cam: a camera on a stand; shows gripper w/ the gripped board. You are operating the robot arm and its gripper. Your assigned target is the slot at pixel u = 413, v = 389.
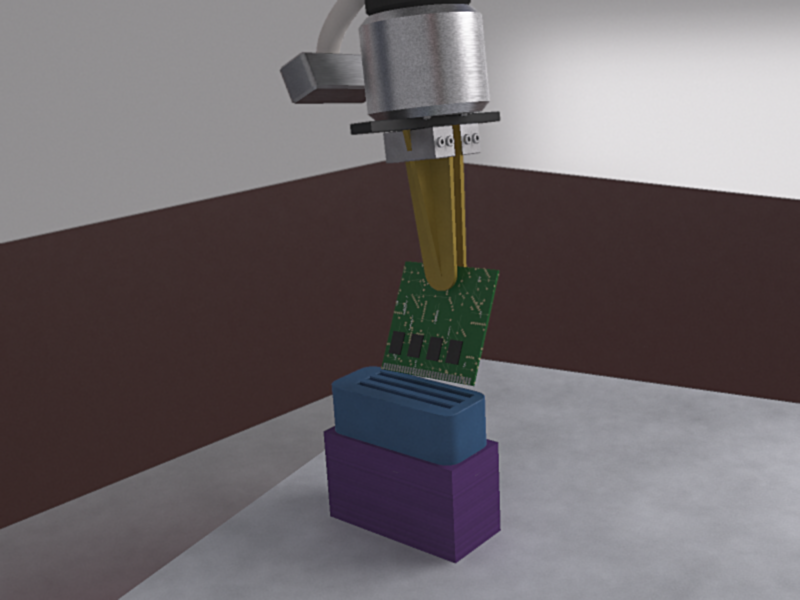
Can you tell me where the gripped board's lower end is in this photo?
(426, 377)
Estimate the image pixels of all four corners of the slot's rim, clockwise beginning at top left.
(365, 378), (370, 376), (463, 400), (459, 402)
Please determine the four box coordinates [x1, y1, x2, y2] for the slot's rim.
[365, 376, 463, 402]
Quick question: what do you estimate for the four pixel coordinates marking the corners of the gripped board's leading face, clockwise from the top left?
(382, 369), (470, 385), (472, 386), (384, 369)
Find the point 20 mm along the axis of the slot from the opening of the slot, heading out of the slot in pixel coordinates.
(411, 356)
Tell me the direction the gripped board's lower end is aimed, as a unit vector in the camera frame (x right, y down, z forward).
[-0.22, 0.97, -0.11]
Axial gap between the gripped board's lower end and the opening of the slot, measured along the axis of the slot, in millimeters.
10 mm
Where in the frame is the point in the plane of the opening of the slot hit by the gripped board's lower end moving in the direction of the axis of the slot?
(426, 393)
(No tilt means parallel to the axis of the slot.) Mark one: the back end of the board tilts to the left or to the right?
right
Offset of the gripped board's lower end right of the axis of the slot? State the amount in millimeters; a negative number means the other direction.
+8
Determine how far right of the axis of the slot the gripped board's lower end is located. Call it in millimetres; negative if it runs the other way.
+8
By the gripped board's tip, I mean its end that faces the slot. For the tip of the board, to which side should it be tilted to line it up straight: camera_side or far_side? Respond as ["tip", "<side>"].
["tip", "far_side"]
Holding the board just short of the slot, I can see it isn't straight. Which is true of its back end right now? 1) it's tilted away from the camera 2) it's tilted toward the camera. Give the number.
1
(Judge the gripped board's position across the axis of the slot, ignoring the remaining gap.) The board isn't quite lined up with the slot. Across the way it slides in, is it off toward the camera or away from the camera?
toward
